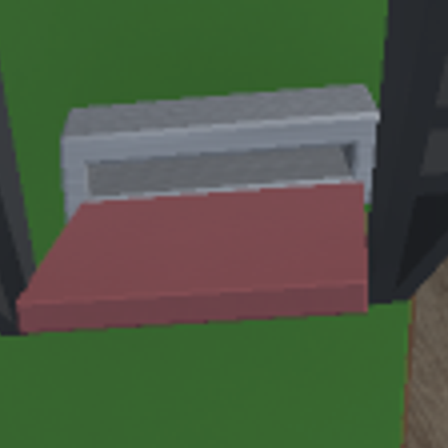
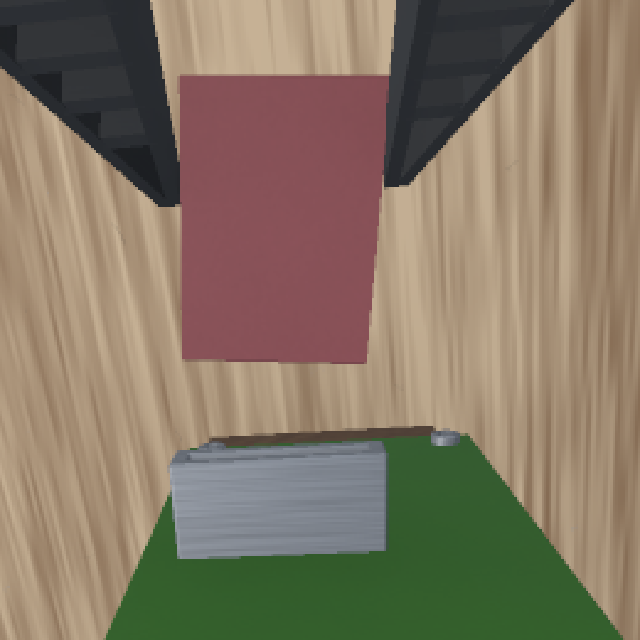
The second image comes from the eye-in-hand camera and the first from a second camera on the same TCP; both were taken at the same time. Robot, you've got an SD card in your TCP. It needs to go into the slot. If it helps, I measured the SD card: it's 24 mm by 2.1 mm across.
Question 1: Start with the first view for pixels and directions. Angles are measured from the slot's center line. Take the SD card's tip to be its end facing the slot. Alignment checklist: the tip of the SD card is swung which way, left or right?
right

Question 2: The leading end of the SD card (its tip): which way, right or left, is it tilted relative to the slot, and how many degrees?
Right, 5°

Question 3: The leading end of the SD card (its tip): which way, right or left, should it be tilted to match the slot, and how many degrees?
Left, 5°

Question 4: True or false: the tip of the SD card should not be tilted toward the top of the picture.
False

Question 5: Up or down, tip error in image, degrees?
Down 2°

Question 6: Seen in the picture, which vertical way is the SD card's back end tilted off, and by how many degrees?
Up, 2°
